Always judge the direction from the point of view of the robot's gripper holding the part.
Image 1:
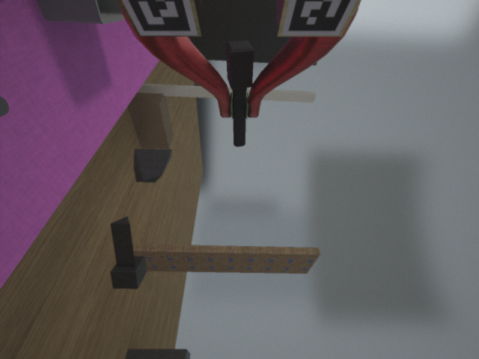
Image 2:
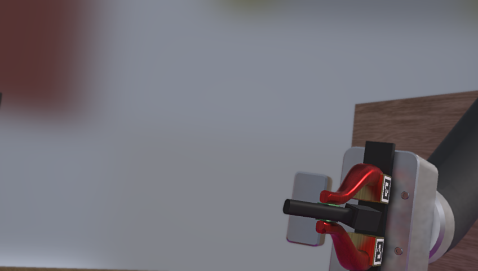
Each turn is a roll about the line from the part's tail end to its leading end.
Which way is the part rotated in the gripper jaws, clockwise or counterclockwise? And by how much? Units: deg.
Counterclockwise, 12 degrees
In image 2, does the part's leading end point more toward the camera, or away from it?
Toward
